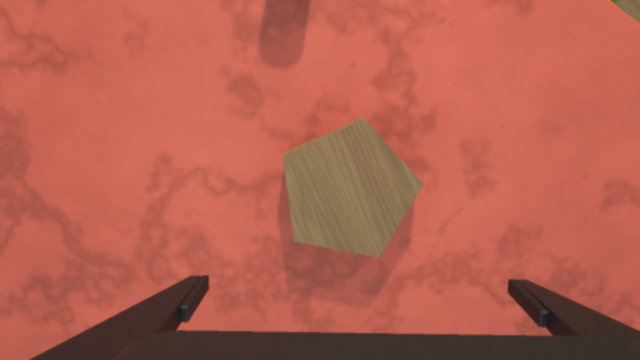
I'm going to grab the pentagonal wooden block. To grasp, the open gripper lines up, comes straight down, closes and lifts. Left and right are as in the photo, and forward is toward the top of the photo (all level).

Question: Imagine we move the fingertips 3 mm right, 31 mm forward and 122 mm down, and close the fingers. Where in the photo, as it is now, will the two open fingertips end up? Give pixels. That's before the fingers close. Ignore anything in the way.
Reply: (267, 146) and (430, 147)

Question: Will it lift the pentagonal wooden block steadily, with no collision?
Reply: No.
